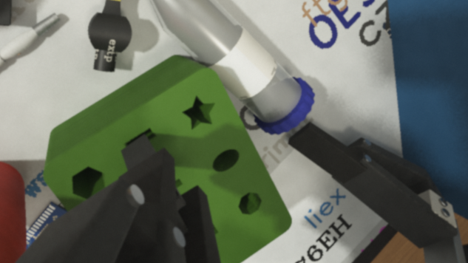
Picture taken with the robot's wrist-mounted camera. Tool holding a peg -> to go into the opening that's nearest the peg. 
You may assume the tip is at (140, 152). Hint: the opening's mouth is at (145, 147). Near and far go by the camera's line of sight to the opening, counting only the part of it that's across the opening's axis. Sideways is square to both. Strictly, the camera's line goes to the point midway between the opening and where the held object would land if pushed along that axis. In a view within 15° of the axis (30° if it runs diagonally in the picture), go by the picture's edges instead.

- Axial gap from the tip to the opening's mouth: 2.0 mm
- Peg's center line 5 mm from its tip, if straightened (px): (142, 156)
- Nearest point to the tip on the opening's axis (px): (146, 149)
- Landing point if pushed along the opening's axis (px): (139, 150)
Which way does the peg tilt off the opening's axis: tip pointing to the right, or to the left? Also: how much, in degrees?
0°
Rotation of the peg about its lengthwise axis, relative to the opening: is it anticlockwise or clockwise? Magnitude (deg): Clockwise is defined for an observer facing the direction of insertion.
Anticlockwise, 3°
